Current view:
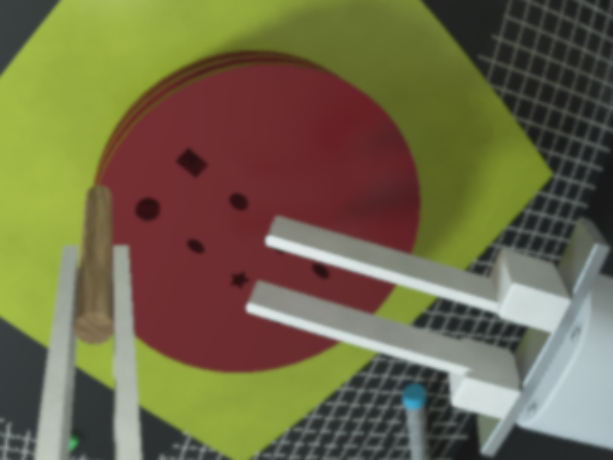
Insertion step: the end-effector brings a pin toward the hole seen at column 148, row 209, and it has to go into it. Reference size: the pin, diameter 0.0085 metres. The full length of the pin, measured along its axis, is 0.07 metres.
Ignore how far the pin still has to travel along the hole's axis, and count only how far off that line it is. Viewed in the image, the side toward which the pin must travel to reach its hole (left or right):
Right

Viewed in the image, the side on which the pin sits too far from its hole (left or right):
Left

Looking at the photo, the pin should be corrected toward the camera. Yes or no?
No

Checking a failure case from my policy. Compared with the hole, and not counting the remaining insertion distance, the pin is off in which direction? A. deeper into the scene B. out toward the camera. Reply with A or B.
B
